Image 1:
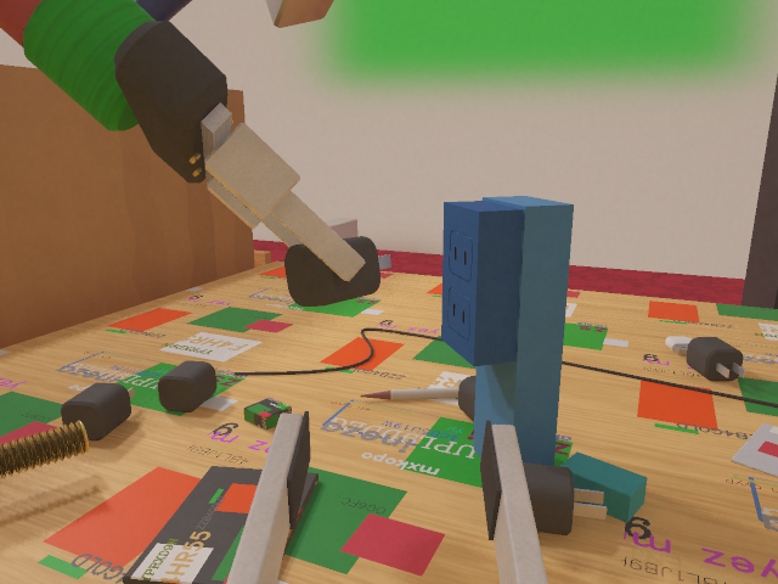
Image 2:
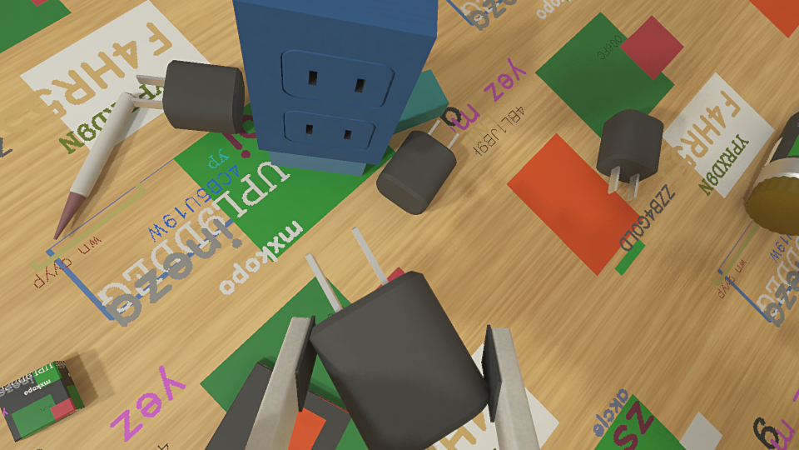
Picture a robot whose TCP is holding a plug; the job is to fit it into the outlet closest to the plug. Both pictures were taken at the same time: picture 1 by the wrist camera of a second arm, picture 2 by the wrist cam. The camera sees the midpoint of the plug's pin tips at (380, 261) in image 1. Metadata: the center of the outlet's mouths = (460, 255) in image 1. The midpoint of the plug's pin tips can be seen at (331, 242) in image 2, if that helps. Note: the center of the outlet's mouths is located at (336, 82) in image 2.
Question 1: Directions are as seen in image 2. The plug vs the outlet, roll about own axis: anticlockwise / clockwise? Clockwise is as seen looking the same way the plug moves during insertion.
Anticlockwise
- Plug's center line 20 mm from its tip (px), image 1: (352, 267)
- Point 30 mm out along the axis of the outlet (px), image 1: (405, 259)
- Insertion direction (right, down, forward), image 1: [0.95, -0.08, 0.29]
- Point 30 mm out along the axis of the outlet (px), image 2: (326, 187)
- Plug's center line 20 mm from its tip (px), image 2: (372, 313)
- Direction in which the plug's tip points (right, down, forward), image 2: [-0.50, -0.85, 0.15]
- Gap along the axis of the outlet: 44.2 mm
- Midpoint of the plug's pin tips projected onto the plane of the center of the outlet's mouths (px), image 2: (346, 83)
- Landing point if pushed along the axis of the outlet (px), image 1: (462, 256)
